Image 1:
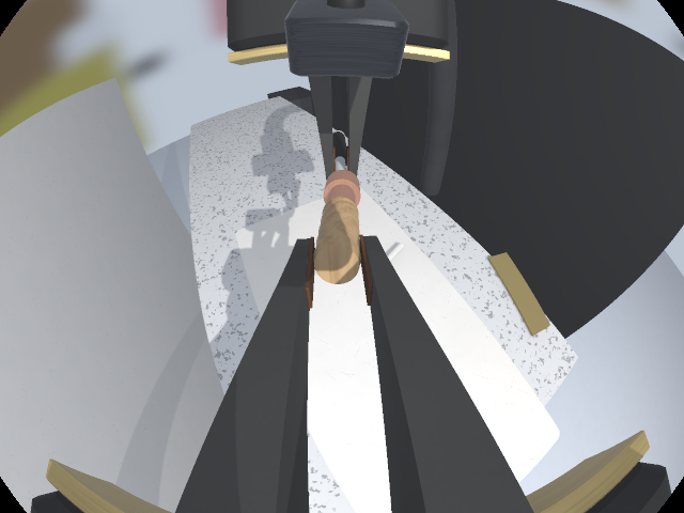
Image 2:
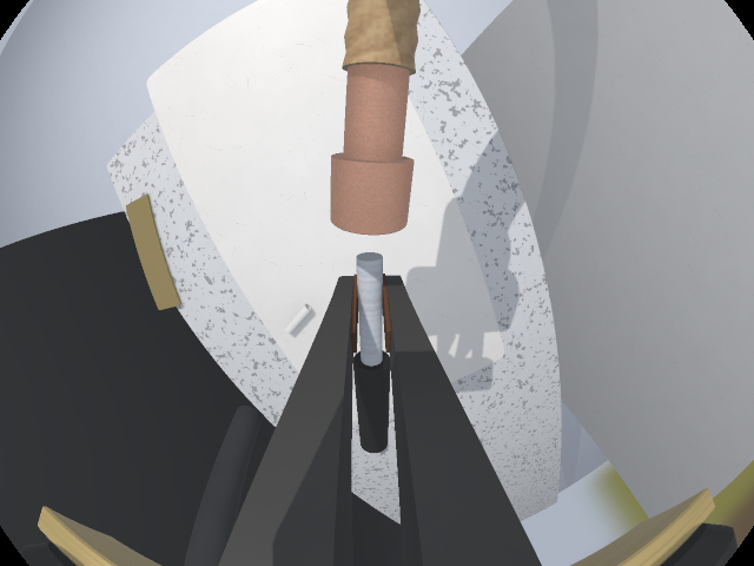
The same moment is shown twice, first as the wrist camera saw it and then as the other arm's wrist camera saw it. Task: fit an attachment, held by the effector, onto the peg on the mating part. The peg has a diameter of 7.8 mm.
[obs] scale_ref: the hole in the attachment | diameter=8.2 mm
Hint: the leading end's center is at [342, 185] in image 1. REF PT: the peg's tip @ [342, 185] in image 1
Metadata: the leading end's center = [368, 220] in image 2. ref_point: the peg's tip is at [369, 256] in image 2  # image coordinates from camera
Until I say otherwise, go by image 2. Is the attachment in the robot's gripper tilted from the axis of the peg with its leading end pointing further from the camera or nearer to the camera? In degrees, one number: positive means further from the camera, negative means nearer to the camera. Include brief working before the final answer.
Leading end at [368, 220]
50 mm back along its center line: [382, 21]
If it were straight, that would be at [366, 32]
The difference has a component of 12.3 px nearer to the camera
At about 1.71 px/mm, that's 12.3 / 1.71 = 7.2 mm
Its back end leans asin(7.2 / 50) = 8° that way, so its leading end points further from the camera
So: 8
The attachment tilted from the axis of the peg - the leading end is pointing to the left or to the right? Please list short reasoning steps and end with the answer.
Leading end at [368, 220]
50 mm back along its center line: [382, 21]
If it were straight, that would be at [366, 32]
The difference has a component of 15.0 px to the right
At about 4.3 px/mm, that's 15.0 / 4.3 = 3.5 mm
Its back end leans asin(3.5 / 50) = 4° that way, so its leading end points to the left
So: Left
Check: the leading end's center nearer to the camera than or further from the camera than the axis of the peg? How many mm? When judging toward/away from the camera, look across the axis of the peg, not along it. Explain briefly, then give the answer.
Image 2: leading end at [368, 220], peg at [369, 256]
Image 1: leading end at [342, 185], peg at [342, 185]
Let g be the gap along the axis, d the offset away from image 2's camera, and s the offset to the right in image 2
s ≈ 0.1 mm
In image 2 it looks 9.3 mm out along the axis: 0.94 g + 0.34 d = 9.3
In image 1 it looks 0.2 mm out along the axis: 0.49 g + 0.87 d - 0.06 s = 0.2
Solving: g = 12.3 mm, d = -6.7 mm
So: Nearer, 6.7 mm
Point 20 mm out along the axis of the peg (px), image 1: [343, 202]
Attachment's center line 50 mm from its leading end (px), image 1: [339, 229]
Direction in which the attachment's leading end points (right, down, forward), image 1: [0.03, -0.60, 0.80]
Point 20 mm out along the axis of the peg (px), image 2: [368, 187]
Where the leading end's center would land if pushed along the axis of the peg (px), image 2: [369, 264]
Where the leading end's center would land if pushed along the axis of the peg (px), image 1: [341, 175]
